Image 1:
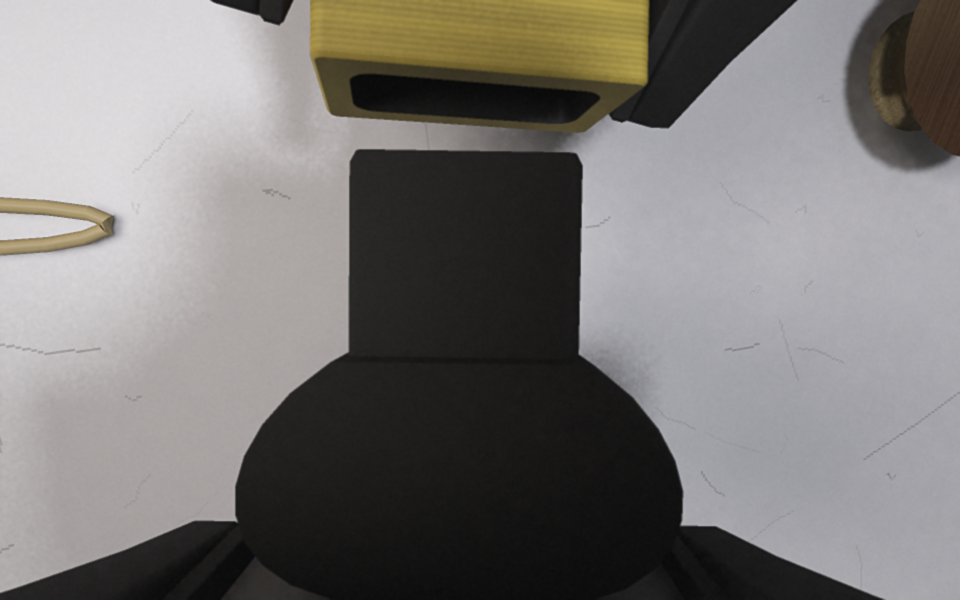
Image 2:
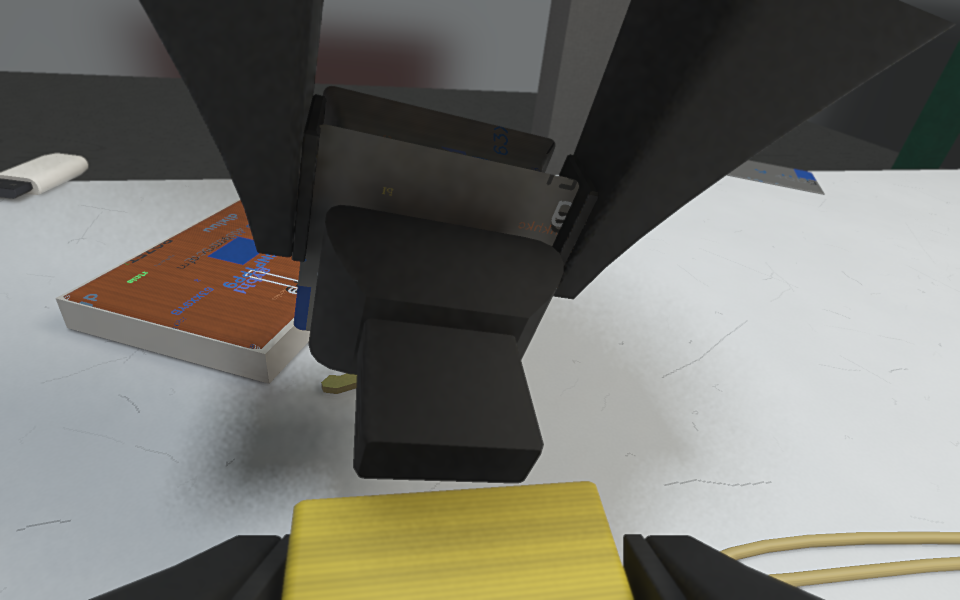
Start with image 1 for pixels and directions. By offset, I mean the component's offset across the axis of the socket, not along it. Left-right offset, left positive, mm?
0.7 mm
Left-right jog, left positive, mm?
-0.7 mm
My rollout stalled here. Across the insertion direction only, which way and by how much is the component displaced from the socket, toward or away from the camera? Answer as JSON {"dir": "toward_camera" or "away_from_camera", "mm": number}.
{"dir": "toward_camera", "mm": 2.3}
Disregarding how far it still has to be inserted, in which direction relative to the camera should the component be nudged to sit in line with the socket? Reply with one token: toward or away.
away
